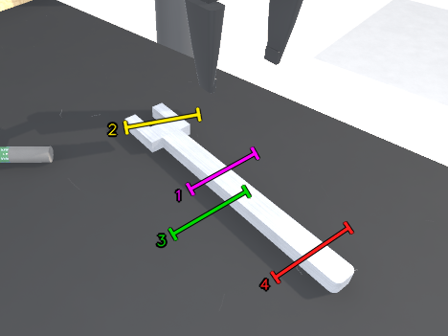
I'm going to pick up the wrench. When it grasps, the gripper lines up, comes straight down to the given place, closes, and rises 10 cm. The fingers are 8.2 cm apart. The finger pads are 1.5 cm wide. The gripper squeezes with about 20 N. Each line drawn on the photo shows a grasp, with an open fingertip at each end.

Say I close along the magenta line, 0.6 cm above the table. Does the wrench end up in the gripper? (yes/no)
yes
